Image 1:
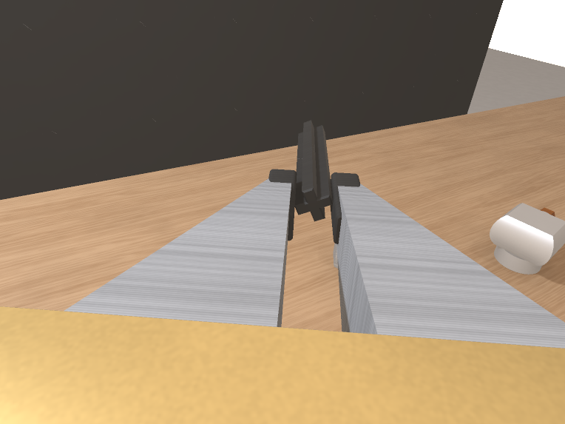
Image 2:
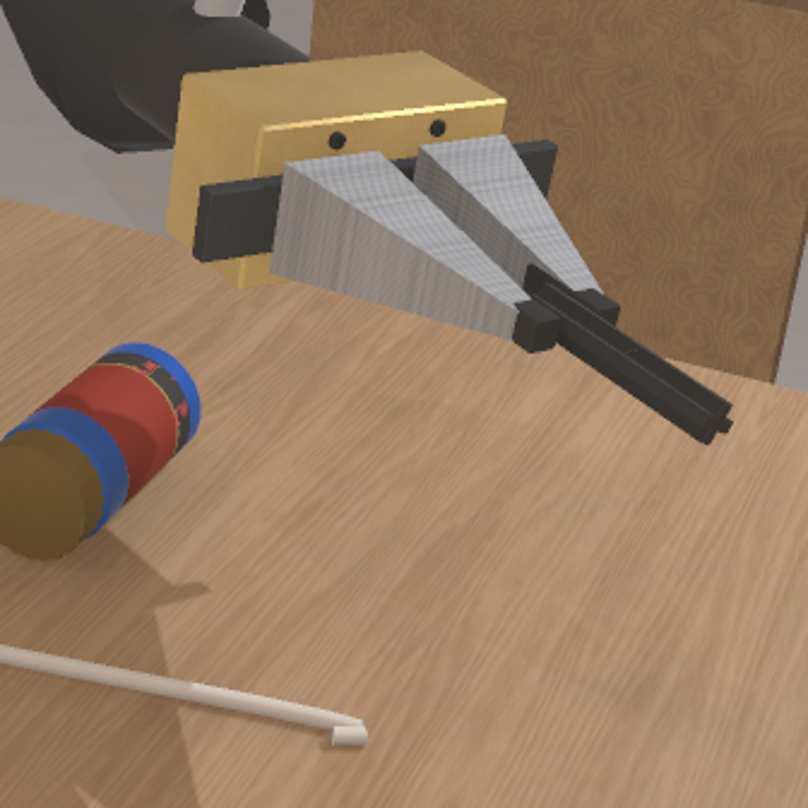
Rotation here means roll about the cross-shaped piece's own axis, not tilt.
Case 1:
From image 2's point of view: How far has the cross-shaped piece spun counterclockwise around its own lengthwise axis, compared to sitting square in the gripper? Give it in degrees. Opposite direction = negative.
-24
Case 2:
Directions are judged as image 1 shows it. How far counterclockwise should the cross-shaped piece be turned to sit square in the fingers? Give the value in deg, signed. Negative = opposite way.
-24
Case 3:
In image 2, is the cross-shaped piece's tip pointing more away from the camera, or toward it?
toward
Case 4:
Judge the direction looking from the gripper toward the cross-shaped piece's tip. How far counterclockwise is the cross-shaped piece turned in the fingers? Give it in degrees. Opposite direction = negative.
24
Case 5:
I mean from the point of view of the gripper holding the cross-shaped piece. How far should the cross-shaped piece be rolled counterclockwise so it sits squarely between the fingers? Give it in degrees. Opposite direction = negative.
-24
